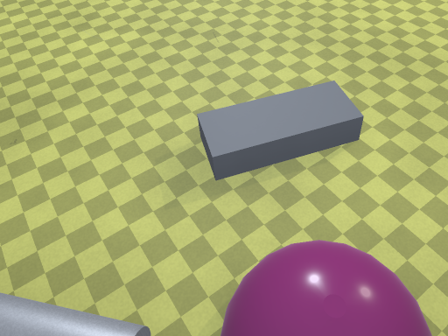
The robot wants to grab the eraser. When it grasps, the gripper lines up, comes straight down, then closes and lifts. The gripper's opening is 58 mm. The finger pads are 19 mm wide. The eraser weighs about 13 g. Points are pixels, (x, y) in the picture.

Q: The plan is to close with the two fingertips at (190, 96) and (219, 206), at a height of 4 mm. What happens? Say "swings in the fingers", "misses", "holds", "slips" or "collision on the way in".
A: holds
